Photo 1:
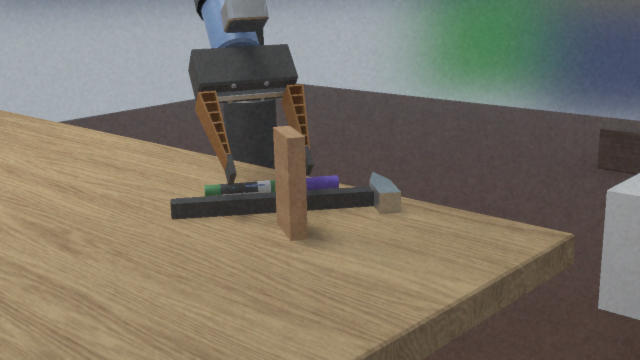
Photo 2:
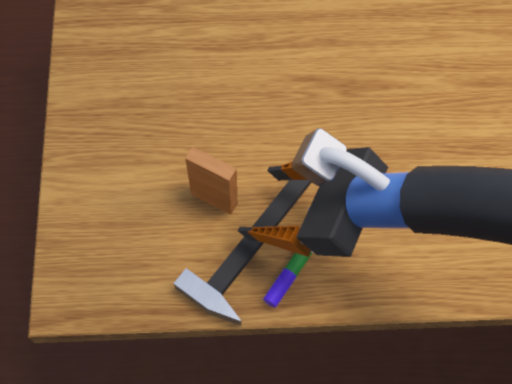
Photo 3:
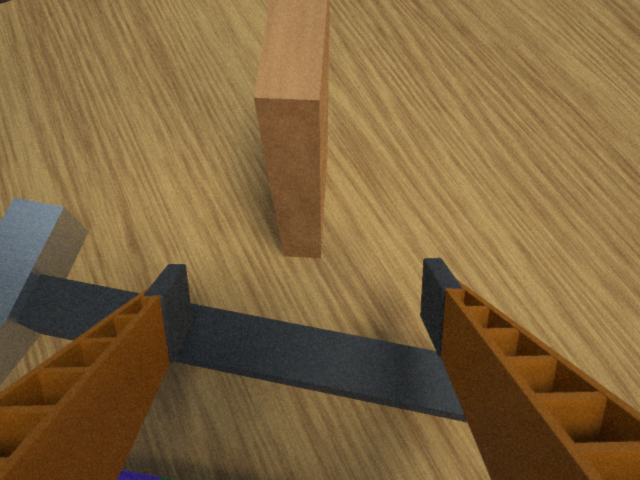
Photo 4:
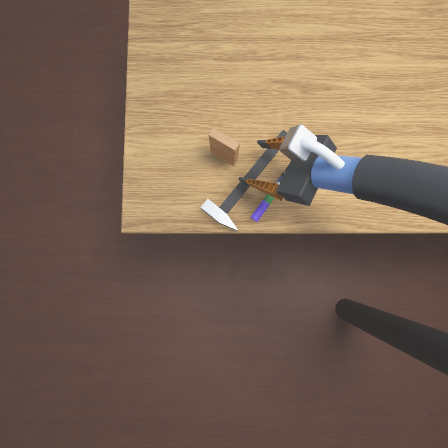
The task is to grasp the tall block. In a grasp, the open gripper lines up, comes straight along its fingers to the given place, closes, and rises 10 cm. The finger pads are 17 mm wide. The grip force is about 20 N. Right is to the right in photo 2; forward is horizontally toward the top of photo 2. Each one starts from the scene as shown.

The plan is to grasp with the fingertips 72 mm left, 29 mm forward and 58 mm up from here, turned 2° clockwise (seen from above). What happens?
It slips out as the fingers close.

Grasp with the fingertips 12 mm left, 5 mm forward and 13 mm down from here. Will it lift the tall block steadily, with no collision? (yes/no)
no

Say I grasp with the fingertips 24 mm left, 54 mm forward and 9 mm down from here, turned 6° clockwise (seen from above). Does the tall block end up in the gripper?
No.

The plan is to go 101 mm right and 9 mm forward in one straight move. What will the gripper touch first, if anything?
Nothing

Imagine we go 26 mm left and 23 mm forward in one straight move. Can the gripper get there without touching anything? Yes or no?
Yes

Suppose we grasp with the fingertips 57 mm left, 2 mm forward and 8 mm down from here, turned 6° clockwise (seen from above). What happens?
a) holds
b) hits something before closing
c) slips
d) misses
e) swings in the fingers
a
